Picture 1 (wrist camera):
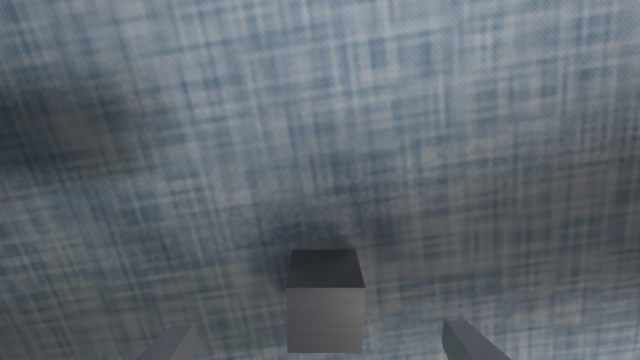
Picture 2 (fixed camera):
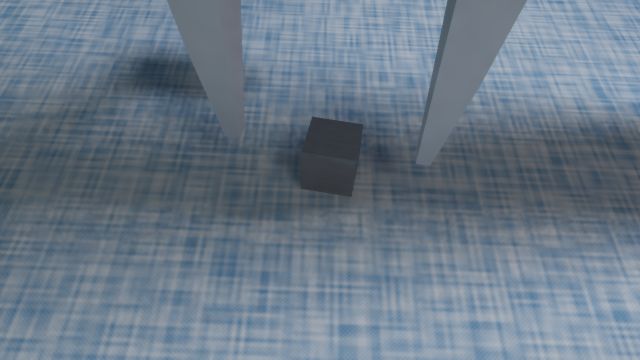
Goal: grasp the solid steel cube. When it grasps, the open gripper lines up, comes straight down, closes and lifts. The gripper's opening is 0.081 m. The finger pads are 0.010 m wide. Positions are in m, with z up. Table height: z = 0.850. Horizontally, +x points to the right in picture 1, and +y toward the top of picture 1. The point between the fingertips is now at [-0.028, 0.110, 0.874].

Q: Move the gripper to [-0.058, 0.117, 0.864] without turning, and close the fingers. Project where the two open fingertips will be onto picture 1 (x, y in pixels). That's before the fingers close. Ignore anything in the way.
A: [121, 297] and [349, 294]

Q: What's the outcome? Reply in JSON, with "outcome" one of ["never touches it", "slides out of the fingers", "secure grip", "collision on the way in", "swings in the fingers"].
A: {"outcome": "collision on the way in"}

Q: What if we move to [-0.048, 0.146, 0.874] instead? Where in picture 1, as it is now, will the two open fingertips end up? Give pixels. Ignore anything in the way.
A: [115, 233] and [388, 230]

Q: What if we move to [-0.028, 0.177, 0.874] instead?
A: [170, 126] and [468, 123]
